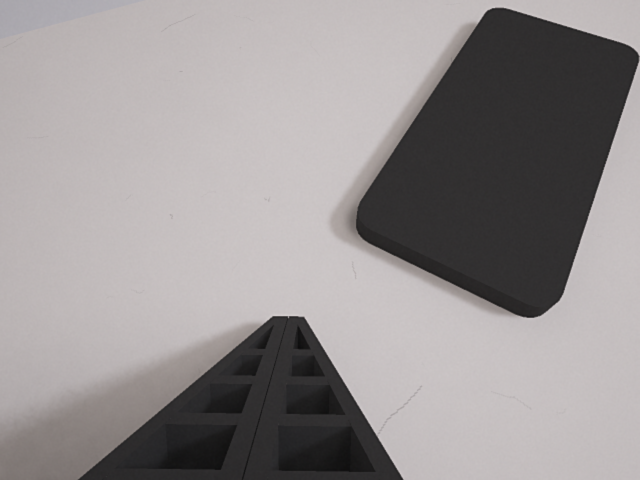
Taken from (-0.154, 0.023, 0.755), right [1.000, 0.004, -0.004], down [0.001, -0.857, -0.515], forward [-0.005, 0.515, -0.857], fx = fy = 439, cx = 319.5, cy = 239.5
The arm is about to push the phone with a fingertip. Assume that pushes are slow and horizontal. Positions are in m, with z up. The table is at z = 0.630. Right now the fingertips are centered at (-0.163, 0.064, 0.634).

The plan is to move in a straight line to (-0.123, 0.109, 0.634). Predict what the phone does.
It slides along with almost no turn.

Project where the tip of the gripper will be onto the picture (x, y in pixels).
(411, 206)
